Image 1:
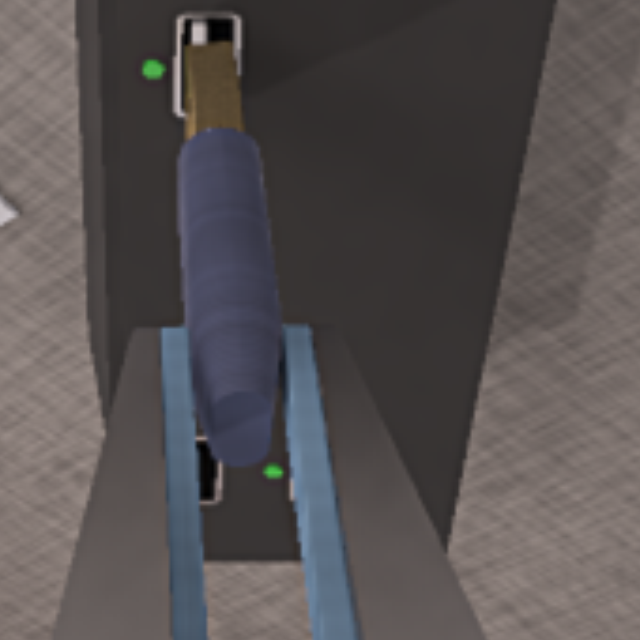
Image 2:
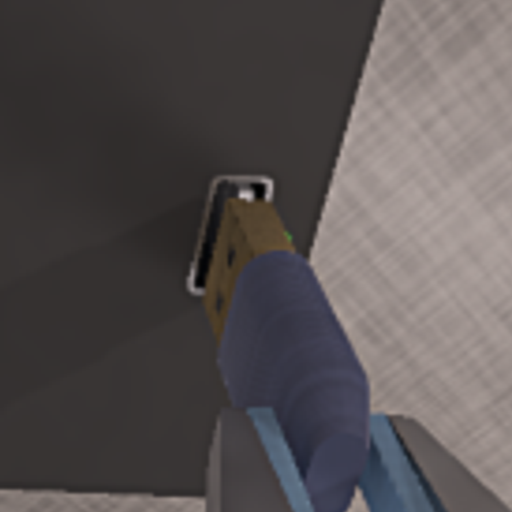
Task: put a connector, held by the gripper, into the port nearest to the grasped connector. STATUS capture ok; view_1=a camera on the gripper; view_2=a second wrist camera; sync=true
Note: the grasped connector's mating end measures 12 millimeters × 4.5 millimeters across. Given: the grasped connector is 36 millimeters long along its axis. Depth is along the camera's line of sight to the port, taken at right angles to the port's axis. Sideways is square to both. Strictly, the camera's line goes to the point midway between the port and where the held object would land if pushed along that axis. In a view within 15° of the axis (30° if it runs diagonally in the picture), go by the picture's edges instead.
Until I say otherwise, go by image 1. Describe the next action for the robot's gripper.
It's lined up and straight, so guide it straight in.
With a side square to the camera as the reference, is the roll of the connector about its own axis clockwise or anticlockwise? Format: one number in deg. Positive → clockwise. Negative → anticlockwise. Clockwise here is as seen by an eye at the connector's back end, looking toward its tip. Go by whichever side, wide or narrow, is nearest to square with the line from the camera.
5.1
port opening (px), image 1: (207, 66)
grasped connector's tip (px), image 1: (209, 87)
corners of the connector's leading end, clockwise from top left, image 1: (187, 41), (234, 40), (230, 131), (185, 132)
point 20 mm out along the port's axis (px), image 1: (222, 228)
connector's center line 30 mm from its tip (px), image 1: (234, 361)
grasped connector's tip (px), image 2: (235, 251)
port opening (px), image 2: (229, 237)
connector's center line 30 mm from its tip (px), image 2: (313, 434)
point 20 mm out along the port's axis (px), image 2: (276, 347)
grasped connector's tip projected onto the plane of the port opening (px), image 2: (229, 237)
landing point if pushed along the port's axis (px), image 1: (207, 66)
